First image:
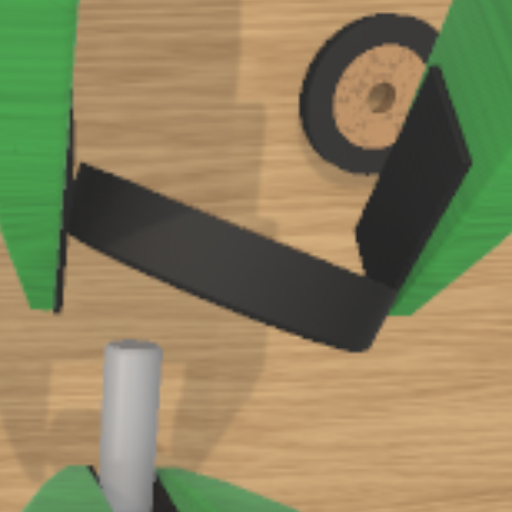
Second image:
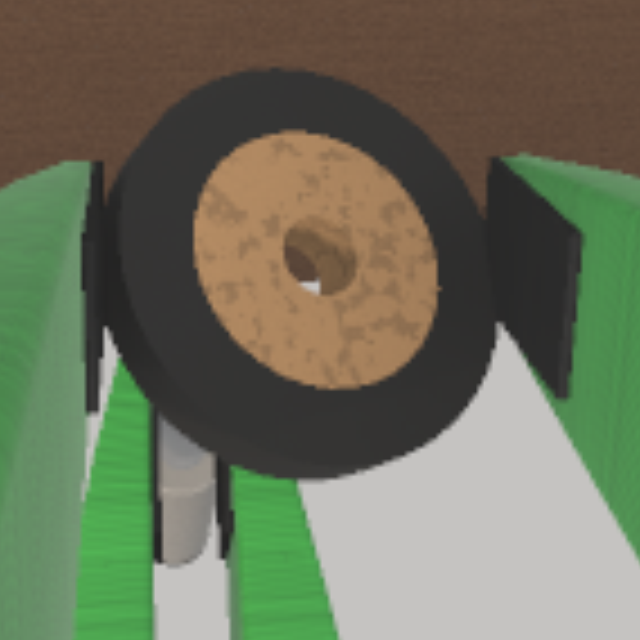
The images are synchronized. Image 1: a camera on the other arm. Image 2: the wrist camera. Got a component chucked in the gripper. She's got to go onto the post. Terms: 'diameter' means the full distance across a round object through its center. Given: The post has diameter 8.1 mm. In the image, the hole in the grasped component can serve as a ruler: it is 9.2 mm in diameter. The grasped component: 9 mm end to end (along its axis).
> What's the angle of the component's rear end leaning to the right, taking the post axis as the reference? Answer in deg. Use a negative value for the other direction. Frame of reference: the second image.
+19
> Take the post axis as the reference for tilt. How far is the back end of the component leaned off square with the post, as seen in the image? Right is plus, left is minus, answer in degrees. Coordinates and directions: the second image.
19°
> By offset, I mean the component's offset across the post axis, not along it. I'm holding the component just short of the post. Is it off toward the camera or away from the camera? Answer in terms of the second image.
It's off away from the camera.
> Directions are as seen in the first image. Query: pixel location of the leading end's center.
[210, 286]
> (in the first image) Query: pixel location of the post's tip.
[133, 344]
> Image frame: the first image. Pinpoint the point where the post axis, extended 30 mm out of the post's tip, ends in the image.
[147, 114]
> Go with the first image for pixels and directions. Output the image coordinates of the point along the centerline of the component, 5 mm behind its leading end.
[225, 253]
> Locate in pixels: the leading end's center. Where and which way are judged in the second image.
[285, 280]
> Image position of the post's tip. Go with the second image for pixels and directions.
[191, 331]
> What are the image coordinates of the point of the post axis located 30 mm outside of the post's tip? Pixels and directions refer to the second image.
[200, 238]
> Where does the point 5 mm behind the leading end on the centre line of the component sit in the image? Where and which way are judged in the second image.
[304, 266]
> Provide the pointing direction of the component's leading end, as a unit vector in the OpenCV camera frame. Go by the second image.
[-0.38, 0.38, 0.84]
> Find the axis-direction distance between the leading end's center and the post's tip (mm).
7.7
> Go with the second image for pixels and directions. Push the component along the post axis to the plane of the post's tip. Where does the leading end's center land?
[279, 302]
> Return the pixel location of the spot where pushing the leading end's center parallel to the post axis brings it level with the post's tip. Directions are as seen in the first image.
[205, 341]
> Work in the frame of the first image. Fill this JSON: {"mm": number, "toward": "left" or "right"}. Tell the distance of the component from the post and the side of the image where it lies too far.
{"mm": 10.1, "toward": "right"}
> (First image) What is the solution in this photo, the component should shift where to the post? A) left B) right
A
